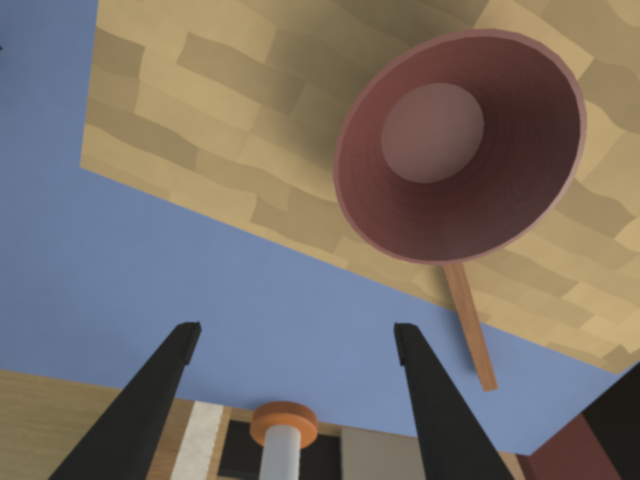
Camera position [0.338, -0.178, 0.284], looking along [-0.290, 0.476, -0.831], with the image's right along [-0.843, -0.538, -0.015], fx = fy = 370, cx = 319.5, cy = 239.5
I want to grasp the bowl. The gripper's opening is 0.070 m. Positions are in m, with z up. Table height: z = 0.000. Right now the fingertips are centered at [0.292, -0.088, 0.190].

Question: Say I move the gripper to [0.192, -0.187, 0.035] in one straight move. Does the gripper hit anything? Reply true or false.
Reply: true

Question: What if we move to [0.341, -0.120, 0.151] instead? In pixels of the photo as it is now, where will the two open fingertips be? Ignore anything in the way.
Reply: [143, 147] and [330, 146]

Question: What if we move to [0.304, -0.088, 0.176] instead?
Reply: [184, 286] and [365, 286]
